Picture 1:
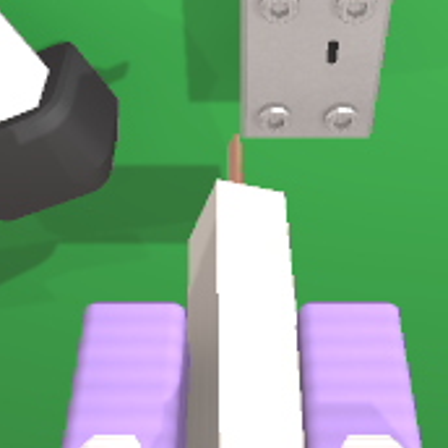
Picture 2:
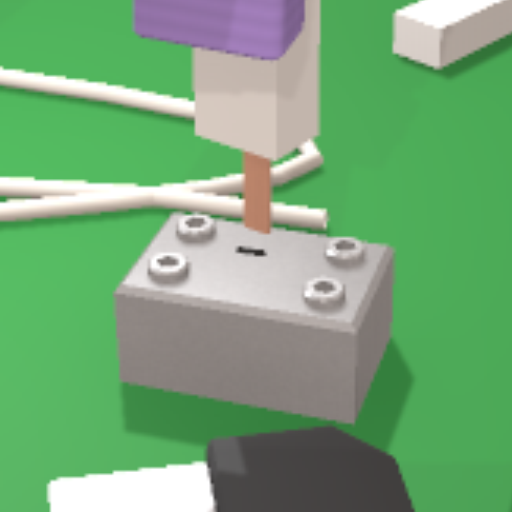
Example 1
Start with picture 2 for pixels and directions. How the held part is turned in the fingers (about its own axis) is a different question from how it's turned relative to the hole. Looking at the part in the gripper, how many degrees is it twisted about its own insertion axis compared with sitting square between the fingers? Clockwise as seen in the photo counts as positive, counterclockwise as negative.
18.8°

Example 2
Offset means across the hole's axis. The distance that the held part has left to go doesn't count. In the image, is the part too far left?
No

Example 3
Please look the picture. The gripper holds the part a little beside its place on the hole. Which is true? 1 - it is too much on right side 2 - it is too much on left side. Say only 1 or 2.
1

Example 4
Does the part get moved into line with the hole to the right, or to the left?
left

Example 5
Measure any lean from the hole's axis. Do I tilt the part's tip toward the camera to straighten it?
No.

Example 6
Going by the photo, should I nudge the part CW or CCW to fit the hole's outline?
Nudge it 18.8° CCW.

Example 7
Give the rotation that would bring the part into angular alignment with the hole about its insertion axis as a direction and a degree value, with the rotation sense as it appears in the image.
anticlockwise 18.8 deg

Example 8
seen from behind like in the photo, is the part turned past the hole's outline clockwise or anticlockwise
clockwise

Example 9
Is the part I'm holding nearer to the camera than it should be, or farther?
It's nearer than it should be.

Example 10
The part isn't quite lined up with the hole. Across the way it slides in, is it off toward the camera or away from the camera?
toward
